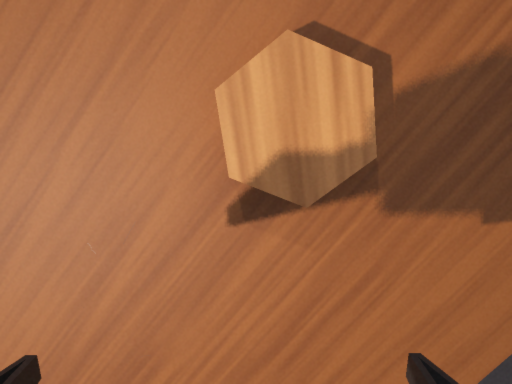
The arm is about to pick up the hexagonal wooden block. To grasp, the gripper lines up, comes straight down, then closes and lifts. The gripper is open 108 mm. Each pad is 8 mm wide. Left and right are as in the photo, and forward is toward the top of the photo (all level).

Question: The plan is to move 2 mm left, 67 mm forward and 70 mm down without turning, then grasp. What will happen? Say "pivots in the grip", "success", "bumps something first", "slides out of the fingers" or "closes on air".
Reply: bumps something first

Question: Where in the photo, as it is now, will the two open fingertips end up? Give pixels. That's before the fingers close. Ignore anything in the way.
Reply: [103, 118] and [355, 117]

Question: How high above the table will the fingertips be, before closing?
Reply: 8 mm
